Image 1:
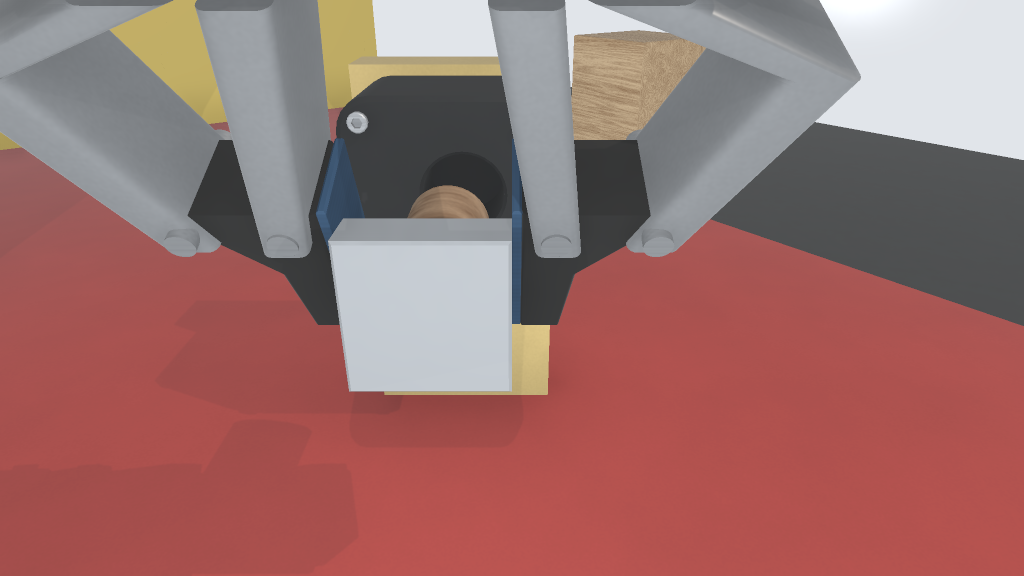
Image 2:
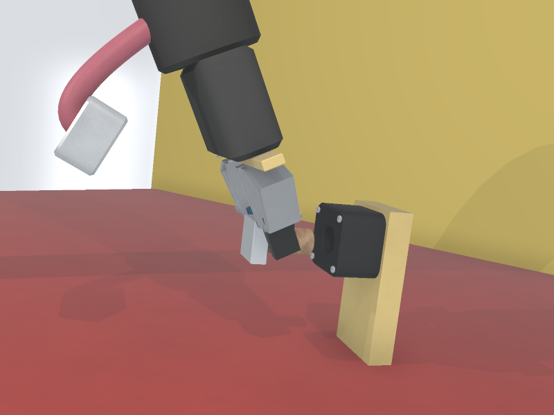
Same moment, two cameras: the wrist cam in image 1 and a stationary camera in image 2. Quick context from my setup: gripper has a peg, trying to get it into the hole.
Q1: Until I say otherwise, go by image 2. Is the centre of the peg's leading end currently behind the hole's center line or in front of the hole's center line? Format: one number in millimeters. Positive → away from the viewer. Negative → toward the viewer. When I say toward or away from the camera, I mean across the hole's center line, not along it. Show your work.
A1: Image 2: tip at (310, 241), hole at (328, 239)
Image 1: tip at (449, 223), hole at (463, 195)
Let g be the gap along the axis, d the offset away from image 2's camera, and s the offset downward in image 2
s ≈ 1.9 mm
In image 2 it looks 11.9 mm out along the axis: 0.92 g + 0.39 d = 11.9
In image 1 it looks -1.7 mm across the axis (right is positive): -0.91 d + 0.41 s = -1.7
Solving: g = 11.8 mm, d = 2.7 mm
Final answer: 2.7
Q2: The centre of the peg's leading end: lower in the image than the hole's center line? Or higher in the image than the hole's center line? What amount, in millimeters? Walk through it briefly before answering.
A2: Tip at (310, 241), hole at (328, 239)
Gap along the axis ≈ 11.7 mm
Pushed straight in, it lands at (326, 242)
Its miss has a component of 2.9 px toward the bottom of the picture
Scale that way ≈ 1.49 px/mm
Offset = 2.9 / 1.49 = 1.9 mm
Final answer: lower, 1.9 mm
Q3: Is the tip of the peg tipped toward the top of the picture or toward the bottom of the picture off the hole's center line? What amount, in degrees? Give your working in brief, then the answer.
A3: Tip at (310, 241)
30 mm back along its center line: (267, 239)
If it were straight, that would be at (267, 239)
The difference has a component of 0.0 px toward the top of the picture
At about 1.54 px/mm, that's 0.0 / 1.54 = 0.0 mm
Its rear end leans asin(0.0 / 30) = 0° that way
Final answer: 0°
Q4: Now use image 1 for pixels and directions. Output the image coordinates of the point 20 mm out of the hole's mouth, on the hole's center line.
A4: (456, 226)
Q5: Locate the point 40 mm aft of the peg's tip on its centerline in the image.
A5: (427, 311)
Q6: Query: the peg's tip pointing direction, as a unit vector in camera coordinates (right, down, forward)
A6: [0.00, -0.45, 0.89]
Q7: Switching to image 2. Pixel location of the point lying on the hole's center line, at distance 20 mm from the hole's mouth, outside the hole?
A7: (300, 238)
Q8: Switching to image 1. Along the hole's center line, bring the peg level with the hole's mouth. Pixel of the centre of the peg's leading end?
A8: (453, 205)
